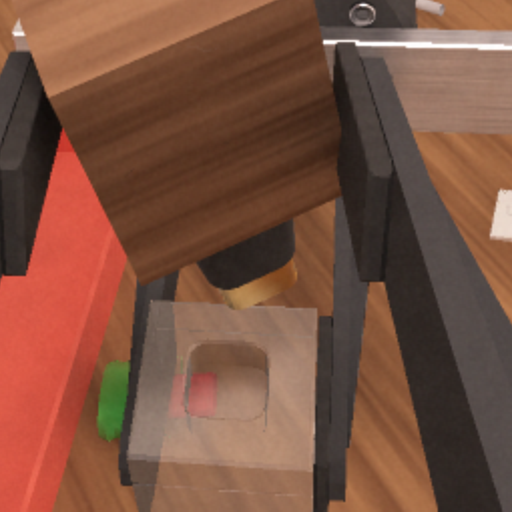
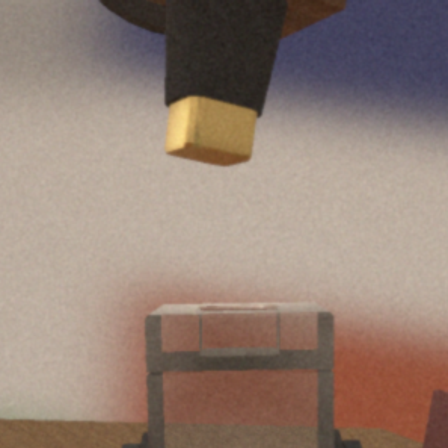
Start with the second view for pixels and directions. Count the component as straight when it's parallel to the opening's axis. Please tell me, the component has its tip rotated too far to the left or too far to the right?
Too far to the left.
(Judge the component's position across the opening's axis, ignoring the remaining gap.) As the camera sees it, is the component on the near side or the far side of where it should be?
the near side
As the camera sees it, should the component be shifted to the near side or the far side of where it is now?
the far side
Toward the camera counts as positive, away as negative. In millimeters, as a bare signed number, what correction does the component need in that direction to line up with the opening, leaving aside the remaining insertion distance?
-3.5
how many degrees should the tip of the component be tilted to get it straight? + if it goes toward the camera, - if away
-4°
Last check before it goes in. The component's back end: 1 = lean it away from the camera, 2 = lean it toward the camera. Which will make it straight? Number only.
2
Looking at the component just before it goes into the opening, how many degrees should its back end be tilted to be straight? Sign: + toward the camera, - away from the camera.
+4°
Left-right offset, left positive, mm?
3.5 mm
